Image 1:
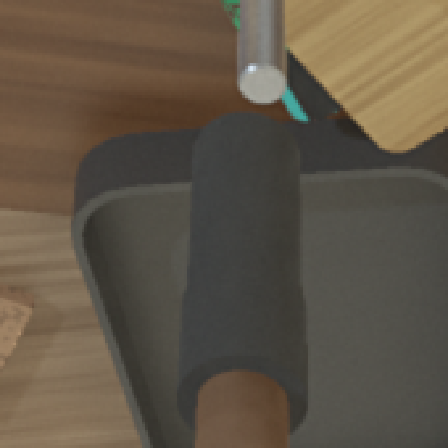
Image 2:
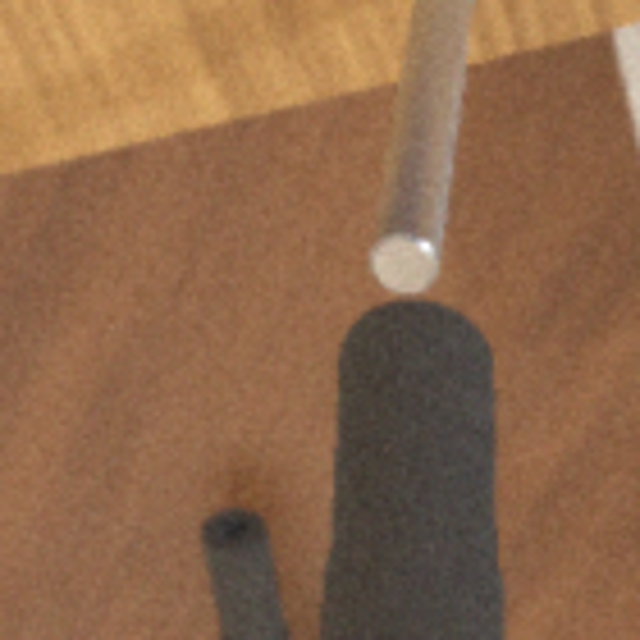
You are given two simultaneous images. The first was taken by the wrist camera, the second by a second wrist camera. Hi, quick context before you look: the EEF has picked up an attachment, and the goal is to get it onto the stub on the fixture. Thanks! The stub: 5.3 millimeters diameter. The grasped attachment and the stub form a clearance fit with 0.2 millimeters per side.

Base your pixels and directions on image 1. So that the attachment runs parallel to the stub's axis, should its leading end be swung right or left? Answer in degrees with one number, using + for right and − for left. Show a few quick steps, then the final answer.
Leading end at (247, 156)
30 mm back along its center line: (243, 359)
If it were straight, that would be at (246, 376)
The difference has a component of 3.0 px left
At about 10.58 px/mm, that's 3.0 / 10.58 = 0.3 mm
Its tail end leans asin(0.3 / 30) = 1° that way, so its leading end points right
=> -1
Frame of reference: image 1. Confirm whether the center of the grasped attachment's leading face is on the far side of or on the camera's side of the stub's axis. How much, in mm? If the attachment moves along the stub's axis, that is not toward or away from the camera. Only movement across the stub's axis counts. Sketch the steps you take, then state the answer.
Image 1: leading end at (247, 156), stub at (262, 86)
Image 2: leading end at (417, 363), stub at (403, 267)
Let g be the gap along the axis, d the offset away from image 1's camera, and s the offset to the right in image 1
s ≈ -1.7 mm
In image 1 it looks 6.9 mm out along the axis: 0.63 g + 0.78 d + 0.01 s = 6.9
In image 2 it looks 2.0 mm across the axis (right is positive): -0.97 d - 0.23 s = 2.0
Solving: g = 13.0 mm, d = -1.7 mm
=> Camera's side, 1.7 mm
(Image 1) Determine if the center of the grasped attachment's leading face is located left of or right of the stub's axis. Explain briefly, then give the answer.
Leading end at (247, 156), stub at (262, 86)
Gap along the axis ≈ 13.0 mm
Pushed straight on, it lands at (247, 73)
Its miss has a component of 15.4 px left
Scale that way ≈ 9.1 px/mm
Offset = 15.4 / 9.1 = 1.7 mm
=> Left
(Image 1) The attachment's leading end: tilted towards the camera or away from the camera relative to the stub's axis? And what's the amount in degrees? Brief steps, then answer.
Leading end at (247, 156)
30 mm back along its center line: (243, 359)
If it were straight, that would be at (246, 376)
The difference has a component of 16.3 px towards the camera
At about 6.99 px/mm, that's 16.3 / 6.99 = 2.3 mm
Its tail end leans asin(2.3 / 30) = 4° that way, so its leading end points away from the camera
=> Away, 4°
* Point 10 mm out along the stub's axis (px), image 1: (263, 149)
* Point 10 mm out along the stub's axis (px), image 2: (391, 347)
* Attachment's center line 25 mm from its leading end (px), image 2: (413, 604)
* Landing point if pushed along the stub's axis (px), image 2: (431, 258)
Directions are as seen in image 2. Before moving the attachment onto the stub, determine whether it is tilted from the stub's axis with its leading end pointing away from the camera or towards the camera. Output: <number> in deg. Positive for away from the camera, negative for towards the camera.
-1
